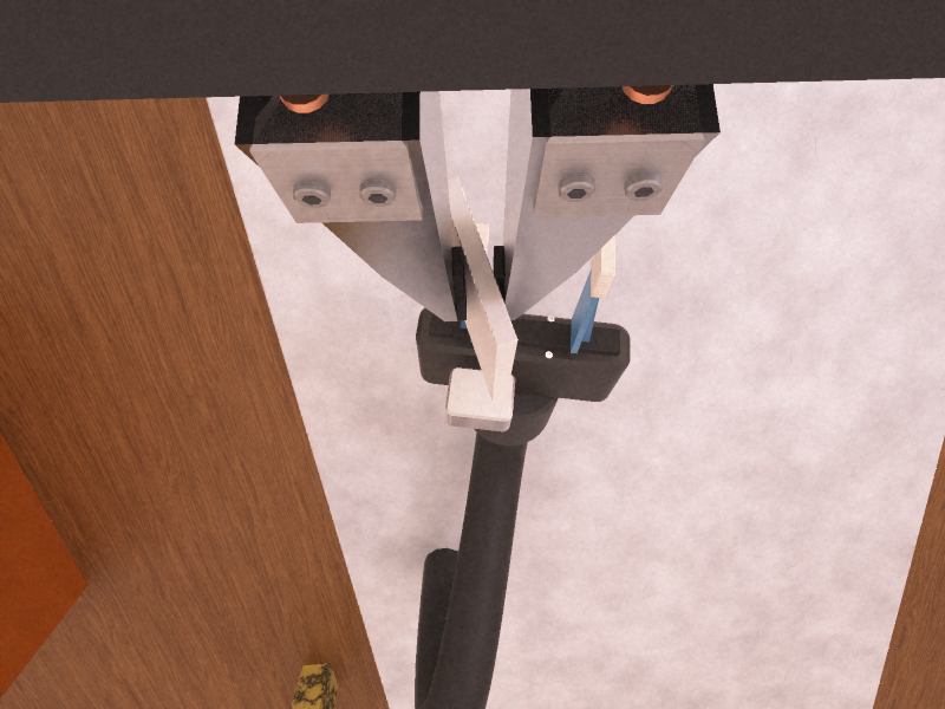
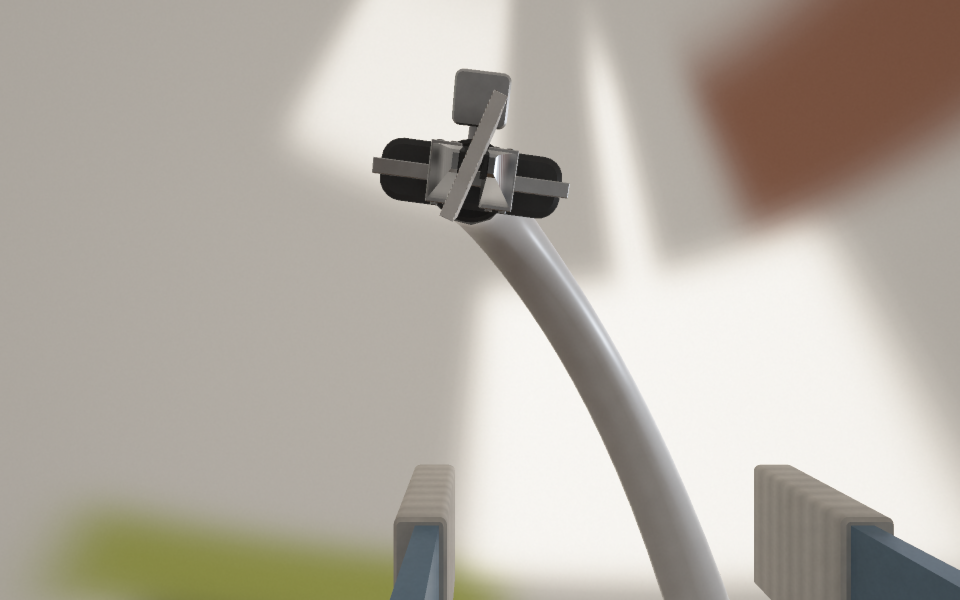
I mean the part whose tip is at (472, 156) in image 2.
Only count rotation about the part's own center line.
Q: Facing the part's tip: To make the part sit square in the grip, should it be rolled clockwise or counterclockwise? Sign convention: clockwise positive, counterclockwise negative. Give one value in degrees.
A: -17
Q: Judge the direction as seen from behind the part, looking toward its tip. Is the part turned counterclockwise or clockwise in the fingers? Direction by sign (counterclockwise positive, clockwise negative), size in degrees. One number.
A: 17
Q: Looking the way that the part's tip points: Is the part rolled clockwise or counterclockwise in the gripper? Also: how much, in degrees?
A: 17° counterclockwise
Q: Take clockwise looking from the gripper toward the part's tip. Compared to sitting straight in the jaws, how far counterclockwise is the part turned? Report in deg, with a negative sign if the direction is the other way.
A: 17
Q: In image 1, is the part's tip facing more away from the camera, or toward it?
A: Away
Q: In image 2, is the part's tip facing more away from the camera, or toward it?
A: Toward
